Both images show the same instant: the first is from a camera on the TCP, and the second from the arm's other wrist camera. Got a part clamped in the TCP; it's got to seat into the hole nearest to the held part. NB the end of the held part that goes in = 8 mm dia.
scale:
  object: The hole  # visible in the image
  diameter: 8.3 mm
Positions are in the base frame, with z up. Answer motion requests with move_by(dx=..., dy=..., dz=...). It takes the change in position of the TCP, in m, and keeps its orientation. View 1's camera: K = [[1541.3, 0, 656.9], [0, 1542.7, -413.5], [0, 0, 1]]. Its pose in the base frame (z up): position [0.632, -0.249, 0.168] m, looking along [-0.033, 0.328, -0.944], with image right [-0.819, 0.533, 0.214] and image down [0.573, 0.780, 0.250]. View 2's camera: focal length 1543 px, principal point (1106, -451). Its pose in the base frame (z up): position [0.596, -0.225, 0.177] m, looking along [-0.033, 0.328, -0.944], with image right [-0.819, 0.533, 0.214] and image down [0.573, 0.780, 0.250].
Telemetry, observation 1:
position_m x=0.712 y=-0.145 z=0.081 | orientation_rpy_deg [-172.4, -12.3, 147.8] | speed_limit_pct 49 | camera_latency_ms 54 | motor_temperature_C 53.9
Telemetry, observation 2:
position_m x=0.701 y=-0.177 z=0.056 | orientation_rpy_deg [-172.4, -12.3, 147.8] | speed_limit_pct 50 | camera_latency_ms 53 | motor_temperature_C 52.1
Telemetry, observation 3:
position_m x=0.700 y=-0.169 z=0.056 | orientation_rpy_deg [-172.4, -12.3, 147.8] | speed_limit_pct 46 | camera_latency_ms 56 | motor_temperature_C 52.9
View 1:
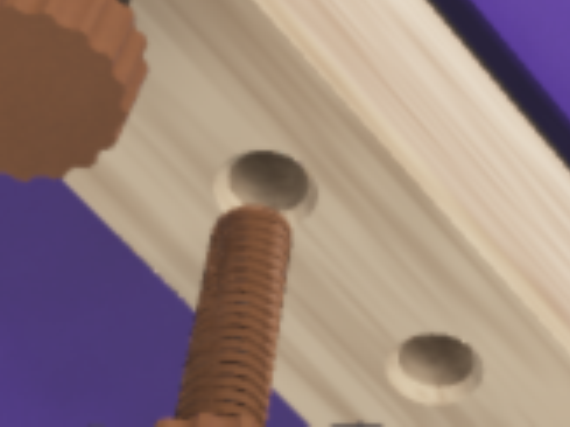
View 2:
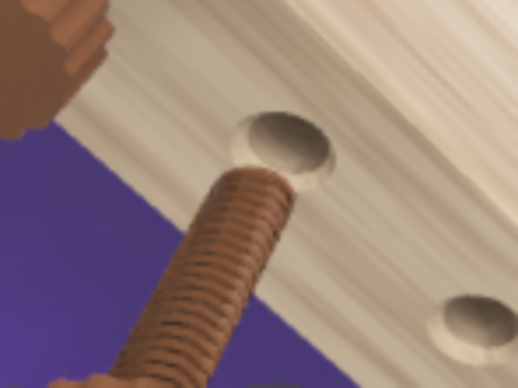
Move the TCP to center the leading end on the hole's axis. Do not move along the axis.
move_by(dx=0.000, dy=0.000, dz=0.000)
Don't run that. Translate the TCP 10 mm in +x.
move_by(dx=0.010, dy=0.000, dz=0.000)
